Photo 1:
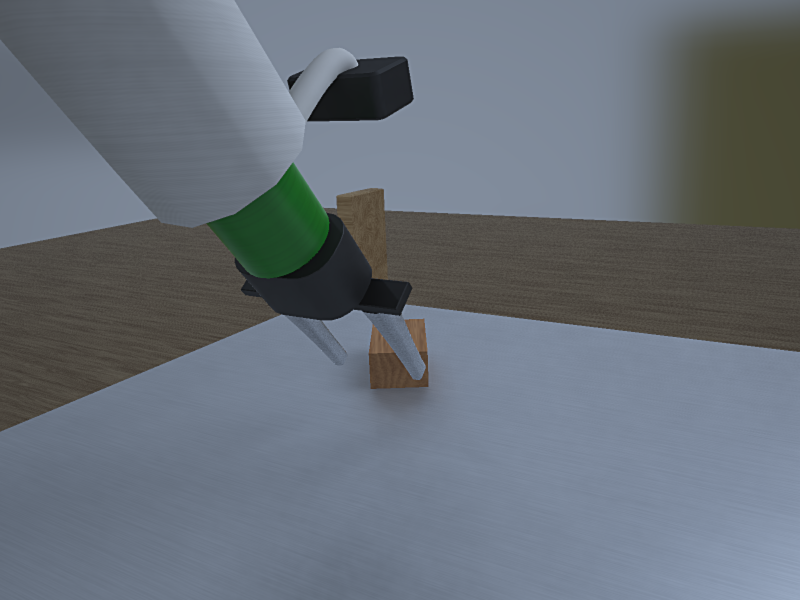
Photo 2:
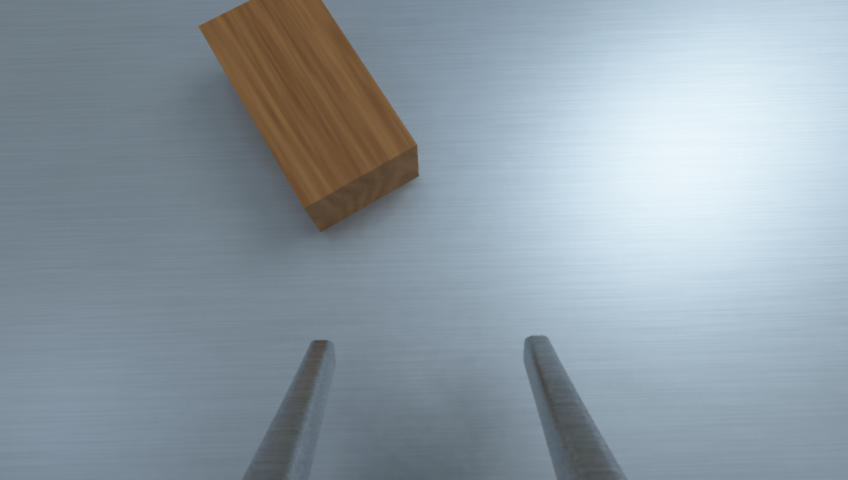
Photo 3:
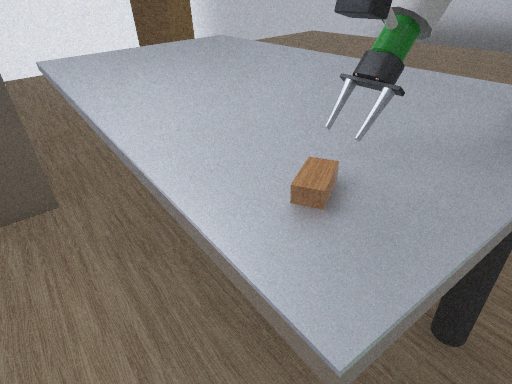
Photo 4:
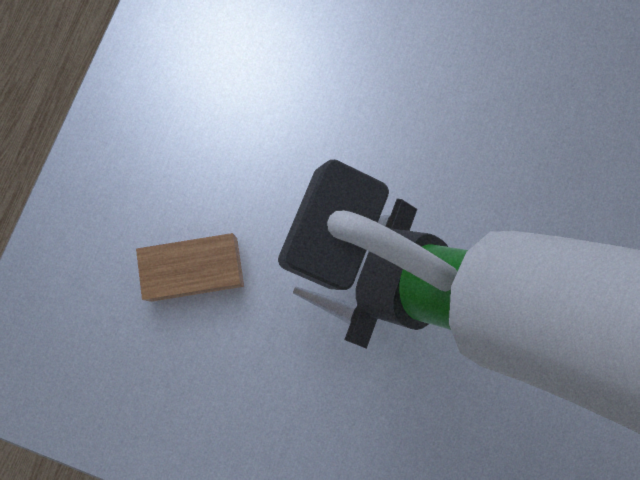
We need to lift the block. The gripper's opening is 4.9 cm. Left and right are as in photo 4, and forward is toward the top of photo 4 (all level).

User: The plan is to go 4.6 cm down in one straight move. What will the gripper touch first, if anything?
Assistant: The table
